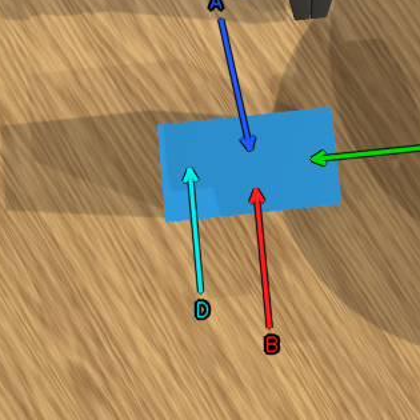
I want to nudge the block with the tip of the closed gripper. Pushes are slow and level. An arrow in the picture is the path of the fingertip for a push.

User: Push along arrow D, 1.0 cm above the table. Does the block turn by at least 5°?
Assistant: Yes

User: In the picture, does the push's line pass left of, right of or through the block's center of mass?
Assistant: Left of it

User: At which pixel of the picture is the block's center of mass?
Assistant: (253, 167)

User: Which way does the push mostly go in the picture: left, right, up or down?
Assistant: up
